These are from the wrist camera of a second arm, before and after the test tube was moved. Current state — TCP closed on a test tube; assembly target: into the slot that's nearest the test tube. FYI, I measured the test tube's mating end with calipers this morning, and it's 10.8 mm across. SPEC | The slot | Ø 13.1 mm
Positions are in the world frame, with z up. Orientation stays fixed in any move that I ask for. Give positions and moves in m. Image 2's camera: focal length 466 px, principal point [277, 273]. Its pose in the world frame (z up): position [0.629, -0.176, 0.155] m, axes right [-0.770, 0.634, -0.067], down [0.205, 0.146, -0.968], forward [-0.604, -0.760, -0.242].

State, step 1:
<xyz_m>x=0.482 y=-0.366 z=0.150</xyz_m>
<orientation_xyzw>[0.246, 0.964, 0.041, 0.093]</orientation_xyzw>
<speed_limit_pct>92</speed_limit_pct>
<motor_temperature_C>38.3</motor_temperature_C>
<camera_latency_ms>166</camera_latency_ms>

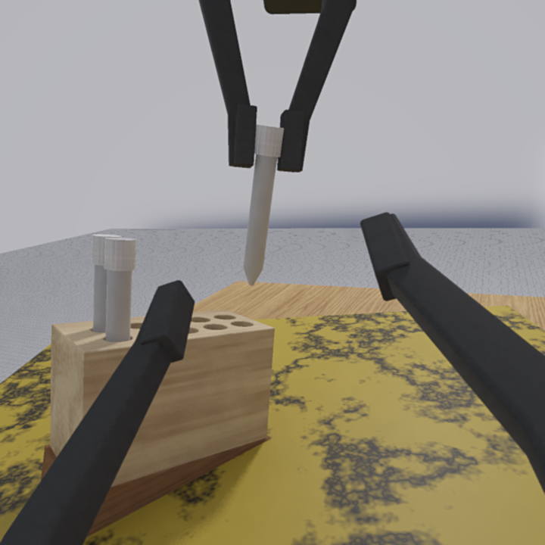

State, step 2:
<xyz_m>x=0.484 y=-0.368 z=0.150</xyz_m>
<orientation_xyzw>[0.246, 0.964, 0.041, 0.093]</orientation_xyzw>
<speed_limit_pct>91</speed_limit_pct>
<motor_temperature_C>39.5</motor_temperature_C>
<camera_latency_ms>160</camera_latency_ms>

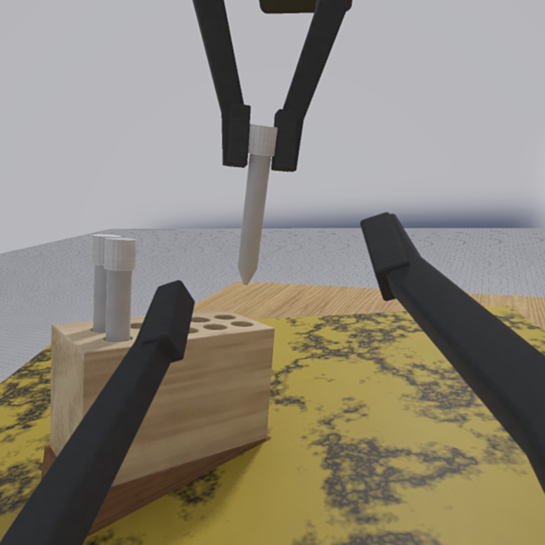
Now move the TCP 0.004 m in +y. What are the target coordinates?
x=0.484 y=-0.364 z=0.150
